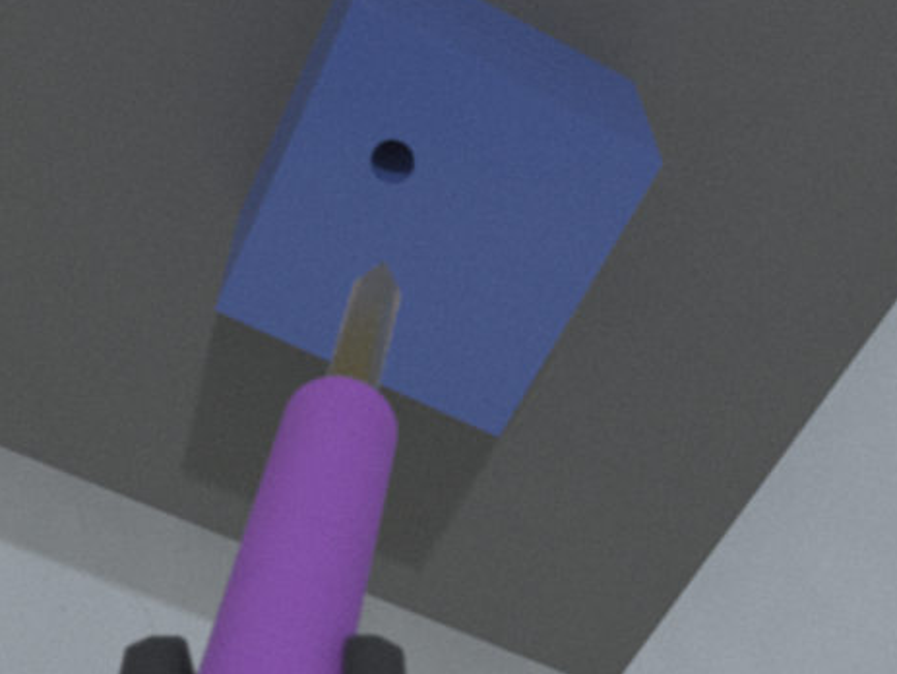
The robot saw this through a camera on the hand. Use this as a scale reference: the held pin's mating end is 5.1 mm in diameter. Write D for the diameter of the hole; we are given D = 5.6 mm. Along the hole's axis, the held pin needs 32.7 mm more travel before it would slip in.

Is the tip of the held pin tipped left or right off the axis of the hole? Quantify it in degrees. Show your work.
Tip at [384, 264]
50 mm back along its center line: [317, 512]
If it were straight, that would be at [372, 511]
The difference has a component of 54.8 px left
At about 12.23 px/mm, that's 54.8 / 12.23 = 4.5 mm
Its rear end leans asin(4.5 / 50) = 5° that way, so its tip points right
Final answer: right, 5°
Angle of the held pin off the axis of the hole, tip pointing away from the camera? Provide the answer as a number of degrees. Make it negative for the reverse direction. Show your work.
If it were straight, the held pin would be seen about 23° from end-on
It's seen about 24° from end-on
Its rear end leans 24 - 23 = 1° away from the camera, so its tip points toward the camera
Final answer: -1
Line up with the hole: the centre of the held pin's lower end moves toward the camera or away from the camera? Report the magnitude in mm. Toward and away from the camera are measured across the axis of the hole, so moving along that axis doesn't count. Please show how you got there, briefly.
Tip at [384, 264], hole at [392, 161]
Gap along the axis ≈ 32.7 mm
Pushed straight in, it lands at [389, 159]
Its miss has a component of 2.5 px toward the camera
Scale that way ≈ 7.92 px/mm
Offset = 2.5 / 7.92 = 0.3 mm
Final answer: away, 0.3 mm
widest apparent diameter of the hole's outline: 45 px
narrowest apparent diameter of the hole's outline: 44 px
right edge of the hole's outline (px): [415, 163]
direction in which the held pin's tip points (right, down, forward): [0.08, -0.61, 0.79]
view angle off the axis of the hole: 19°
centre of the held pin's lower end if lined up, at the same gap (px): [388, 267]
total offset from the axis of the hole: 0.5 mm
